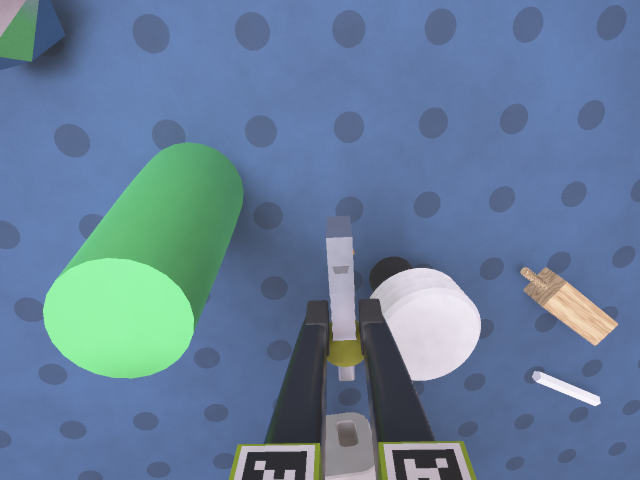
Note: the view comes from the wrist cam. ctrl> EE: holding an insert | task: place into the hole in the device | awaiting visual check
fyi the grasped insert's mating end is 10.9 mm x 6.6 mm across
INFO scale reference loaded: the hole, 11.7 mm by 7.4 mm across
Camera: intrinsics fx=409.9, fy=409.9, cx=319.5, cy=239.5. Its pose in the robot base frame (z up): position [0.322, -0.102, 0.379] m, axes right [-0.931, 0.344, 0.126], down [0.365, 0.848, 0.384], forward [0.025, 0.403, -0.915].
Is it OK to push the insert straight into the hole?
Not yet. Twist the insert 8 degrees counterclockwise, as seen from its tail end. Move the insert 0.6 mm left and 2.1 mm to the near side. Then slide it straight in.

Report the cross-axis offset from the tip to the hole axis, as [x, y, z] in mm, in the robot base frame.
[0.9, -0.3, 2.0]

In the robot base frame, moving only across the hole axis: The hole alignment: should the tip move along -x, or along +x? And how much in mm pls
+x, 0.9 mm

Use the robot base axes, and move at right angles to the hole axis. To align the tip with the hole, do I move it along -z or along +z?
+z

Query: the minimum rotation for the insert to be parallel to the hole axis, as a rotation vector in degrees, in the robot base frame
[-1, 0, 0]

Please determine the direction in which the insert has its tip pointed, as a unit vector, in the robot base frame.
[0.29, 0.96, 0.02]
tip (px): (346, 371)
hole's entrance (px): (347, 432)
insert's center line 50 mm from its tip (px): (340, 250)
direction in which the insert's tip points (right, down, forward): [0.07, 0.93, 0.37]
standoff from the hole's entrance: 29.1 mm
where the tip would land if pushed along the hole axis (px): (348, 428)
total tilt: 1 degree
